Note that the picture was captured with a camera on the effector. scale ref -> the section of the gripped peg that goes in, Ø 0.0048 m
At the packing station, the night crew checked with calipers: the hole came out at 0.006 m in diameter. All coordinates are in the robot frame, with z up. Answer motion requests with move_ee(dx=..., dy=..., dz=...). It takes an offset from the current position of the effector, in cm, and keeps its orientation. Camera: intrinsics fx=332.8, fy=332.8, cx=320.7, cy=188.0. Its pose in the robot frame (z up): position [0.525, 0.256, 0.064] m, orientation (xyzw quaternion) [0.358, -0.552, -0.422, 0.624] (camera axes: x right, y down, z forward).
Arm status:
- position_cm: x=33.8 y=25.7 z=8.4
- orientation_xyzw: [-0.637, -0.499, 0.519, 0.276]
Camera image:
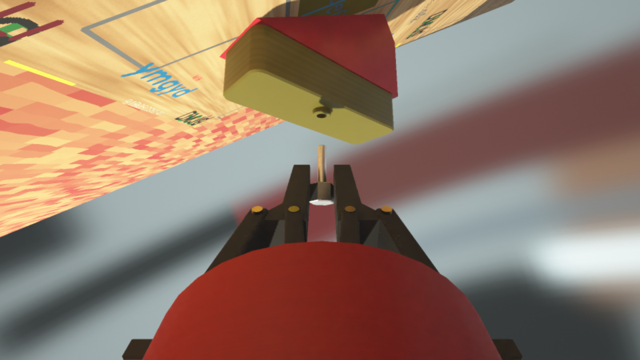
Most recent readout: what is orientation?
[-0.637, -0.499, 0.519, 0.276]

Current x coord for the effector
33.8 cm

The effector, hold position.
move_ee(dx=0.0, dy=0.0, dz=0.0)
